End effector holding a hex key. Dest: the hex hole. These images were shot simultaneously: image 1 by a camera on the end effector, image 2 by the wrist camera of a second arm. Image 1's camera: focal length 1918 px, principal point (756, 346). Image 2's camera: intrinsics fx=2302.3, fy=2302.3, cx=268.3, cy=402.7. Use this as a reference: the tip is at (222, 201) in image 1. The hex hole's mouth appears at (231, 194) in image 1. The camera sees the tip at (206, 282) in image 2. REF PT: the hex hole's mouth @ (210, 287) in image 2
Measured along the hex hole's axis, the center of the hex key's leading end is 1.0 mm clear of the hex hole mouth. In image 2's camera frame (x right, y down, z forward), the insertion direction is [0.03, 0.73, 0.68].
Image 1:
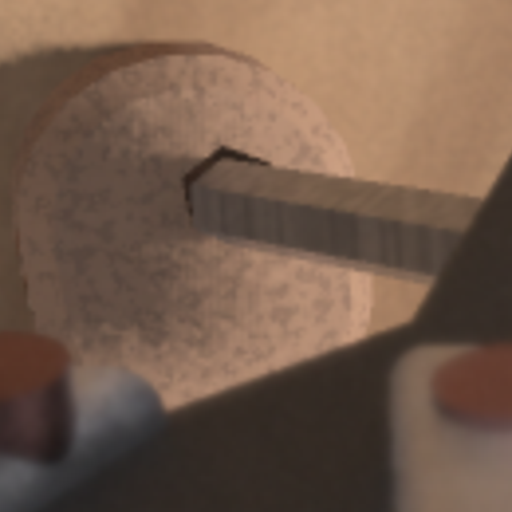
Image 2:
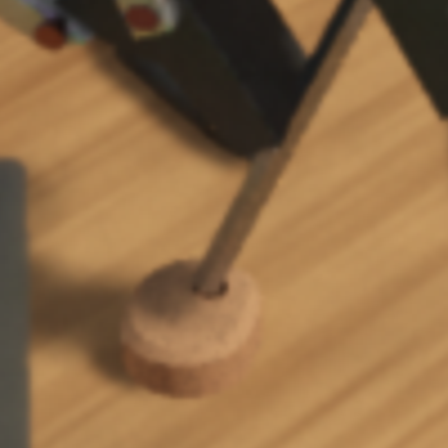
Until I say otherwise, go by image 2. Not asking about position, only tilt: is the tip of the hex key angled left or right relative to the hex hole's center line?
Left

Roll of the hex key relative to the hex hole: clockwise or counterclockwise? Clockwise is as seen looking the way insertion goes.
Clockwise

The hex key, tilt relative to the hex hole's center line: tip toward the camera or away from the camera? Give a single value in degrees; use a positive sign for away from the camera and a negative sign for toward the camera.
+7

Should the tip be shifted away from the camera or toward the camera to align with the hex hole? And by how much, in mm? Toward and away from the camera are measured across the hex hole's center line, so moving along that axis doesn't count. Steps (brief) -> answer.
Image 2: tip at (206, 282), hex hole at (210, 287)
Image 1: tip at (222, 201), hex hole at (231, 194)
Let g be the gap along the axis, d the offset away from image 2's camera, and s the offset to the right in image 2
s ≈ -0.7 mm
In image 2 it looks 0.8 mm out along the axis: 0.77 g + 0.64 d = 0.8
In image 1 it looks 0.0 mm out along the axis: 0.25 g - 0.95 d + 0.21 s = 0.0
Solving: g = 1.0 mm, d = 0.1 mm
=> 0.1 mm toward
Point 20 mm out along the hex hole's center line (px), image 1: (298, 273)
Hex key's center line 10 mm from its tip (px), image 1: (324, 219)
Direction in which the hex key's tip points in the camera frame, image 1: [-0.74, -0.15, 0.66]
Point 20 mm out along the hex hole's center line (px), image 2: (204, 181)
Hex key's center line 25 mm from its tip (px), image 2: (268, 167)
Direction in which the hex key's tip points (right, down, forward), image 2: [-0.37, 0.62, 0.69]
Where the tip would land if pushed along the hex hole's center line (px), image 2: (206, 287)
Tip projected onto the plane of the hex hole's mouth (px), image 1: (219, 198)
